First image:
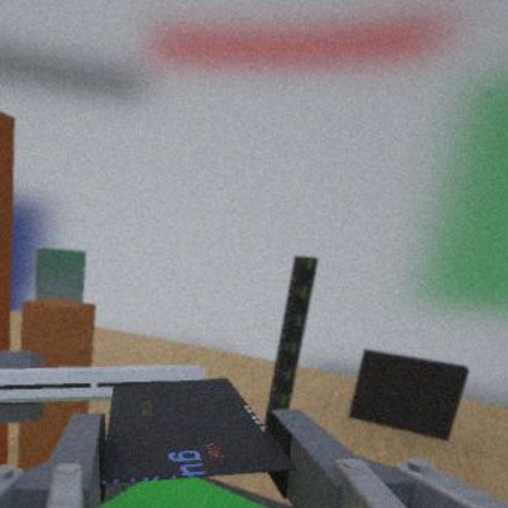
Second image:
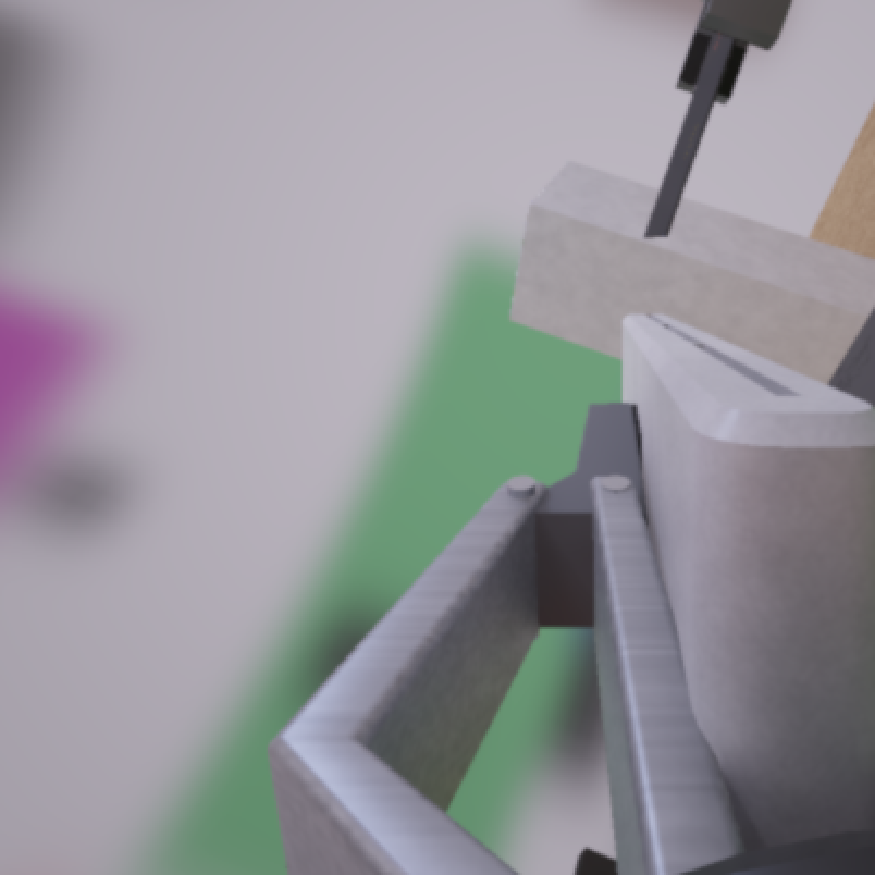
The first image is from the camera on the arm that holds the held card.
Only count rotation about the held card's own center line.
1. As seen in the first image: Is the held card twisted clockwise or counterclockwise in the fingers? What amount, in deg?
counterclockwise, 4°
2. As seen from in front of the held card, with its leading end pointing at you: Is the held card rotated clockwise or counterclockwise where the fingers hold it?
clockwise
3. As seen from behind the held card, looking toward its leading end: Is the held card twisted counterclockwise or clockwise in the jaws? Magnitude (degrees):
counterclockwise, 4°
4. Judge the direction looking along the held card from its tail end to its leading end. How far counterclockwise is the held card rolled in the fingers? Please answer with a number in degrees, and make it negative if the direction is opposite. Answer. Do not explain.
4
